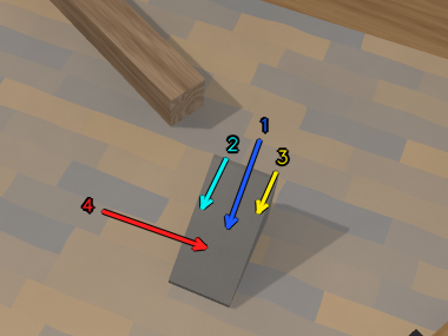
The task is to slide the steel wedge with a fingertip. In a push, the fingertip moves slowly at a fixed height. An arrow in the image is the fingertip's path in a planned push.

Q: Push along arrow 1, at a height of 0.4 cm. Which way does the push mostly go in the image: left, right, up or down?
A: down

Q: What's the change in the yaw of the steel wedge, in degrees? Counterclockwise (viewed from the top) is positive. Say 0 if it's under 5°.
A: 0
